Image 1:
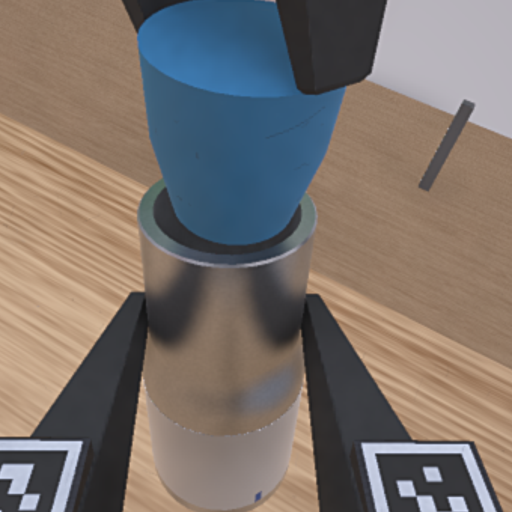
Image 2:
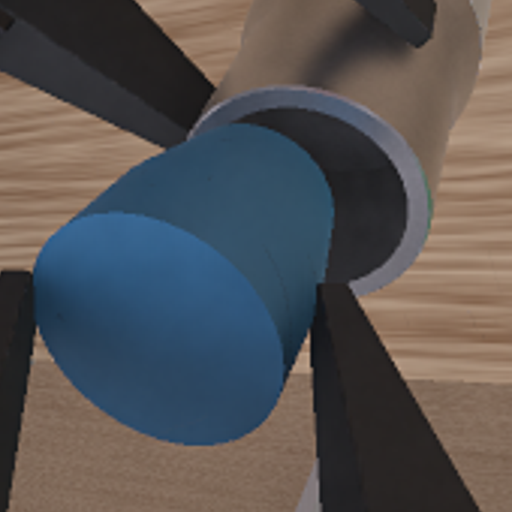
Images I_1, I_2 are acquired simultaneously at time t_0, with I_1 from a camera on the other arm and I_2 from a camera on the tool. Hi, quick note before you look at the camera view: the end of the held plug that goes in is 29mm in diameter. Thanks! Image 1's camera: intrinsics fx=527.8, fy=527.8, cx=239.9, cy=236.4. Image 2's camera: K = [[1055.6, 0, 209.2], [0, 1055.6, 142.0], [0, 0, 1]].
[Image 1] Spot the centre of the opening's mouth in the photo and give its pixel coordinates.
(227, 207)
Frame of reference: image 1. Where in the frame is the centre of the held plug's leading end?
(233, 201)
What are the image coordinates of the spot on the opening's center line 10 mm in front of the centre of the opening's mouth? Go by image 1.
(228, 163)
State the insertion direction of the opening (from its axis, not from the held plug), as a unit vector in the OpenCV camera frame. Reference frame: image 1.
[-0.03, 0.79, 0.61]
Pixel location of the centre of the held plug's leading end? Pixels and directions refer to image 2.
(254, 198)
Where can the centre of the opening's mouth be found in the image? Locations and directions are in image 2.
(300, 201)
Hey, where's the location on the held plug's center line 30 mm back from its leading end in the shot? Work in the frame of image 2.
(153, 332)
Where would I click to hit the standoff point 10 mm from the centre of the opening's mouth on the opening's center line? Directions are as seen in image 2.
(283, 244)
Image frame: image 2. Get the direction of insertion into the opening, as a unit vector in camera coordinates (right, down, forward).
[0.29, -0.51, 0.81]
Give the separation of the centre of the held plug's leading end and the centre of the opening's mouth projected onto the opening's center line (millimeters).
5 mm
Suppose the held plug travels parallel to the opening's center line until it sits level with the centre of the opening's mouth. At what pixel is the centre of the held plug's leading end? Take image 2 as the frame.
(264, 176)
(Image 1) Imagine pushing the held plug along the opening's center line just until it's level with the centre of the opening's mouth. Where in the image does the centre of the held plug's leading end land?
(232, 225)
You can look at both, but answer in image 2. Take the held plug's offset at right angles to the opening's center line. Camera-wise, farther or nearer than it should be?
Nearer
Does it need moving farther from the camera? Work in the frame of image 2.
Yes.
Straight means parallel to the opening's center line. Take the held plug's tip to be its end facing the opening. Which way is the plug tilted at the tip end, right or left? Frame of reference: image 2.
Right
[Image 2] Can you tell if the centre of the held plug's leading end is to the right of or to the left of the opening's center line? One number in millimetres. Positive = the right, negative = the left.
-6
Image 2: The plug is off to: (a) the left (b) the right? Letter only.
a
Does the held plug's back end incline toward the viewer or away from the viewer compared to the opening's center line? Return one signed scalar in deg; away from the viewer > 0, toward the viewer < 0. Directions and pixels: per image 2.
-1
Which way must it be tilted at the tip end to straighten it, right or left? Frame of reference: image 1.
right
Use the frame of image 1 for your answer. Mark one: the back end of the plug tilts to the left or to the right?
right
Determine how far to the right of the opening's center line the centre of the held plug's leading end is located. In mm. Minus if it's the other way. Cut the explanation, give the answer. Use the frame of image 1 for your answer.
+1
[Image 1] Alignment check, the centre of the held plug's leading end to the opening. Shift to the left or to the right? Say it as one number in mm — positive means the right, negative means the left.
-1
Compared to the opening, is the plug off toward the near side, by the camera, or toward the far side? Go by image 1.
Toward the near side, 6 mm.
